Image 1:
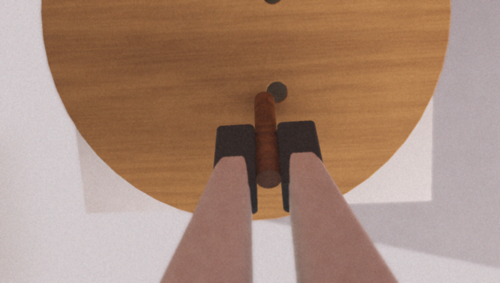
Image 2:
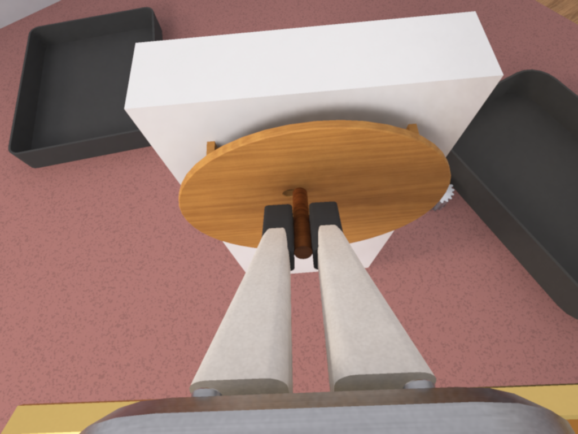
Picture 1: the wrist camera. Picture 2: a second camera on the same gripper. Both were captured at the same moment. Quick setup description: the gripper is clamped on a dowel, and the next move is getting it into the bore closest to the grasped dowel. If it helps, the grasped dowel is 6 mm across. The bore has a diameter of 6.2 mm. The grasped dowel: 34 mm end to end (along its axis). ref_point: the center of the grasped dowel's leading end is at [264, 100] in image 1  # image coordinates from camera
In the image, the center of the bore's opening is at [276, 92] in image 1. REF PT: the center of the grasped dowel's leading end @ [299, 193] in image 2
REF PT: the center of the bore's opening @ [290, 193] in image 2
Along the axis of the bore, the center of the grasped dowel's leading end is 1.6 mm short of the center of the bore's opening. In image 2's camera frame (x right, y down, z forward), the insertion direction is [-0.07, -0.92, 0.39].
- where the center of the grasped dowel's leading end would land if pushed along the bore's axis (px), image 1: [264, 99]
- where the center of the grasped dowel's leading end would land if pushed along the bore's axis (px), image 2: [299, 190]
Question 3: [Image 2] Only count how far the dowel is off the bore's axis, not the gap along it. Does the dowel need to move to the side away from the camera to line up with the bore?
Yes
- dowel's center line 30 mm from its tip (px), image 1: [268, 168]
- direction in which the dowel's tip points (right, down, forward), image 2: [-0.01, -0.62, 0.78]
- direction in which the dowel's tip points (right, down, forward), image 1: [-0.01, -0.62, 0.78]
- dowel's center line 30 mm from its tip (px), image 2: [302, 244]
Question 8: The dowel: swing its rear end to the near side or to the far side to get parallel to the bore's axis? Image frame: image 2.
far side
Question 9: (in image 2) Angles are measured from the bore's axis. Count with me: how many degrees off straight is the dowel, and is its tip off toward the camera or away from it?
28 degrees, away from the camera.
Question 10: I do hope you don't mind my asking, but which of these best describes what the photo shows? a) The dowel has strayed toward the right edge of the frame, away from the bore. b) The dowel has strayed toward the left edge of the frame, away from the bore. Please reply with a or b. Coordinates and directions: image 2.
a
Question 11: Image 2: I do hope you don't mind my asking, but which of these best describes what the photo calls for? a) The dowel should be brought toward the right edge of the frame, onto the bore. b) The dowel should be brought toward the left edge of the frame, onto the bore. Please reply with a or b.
b
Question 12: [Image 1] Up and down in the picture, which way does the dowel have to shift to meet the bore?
Up
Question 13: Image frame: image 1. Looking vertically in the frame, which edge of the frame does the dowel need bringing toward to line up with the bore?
The top edge
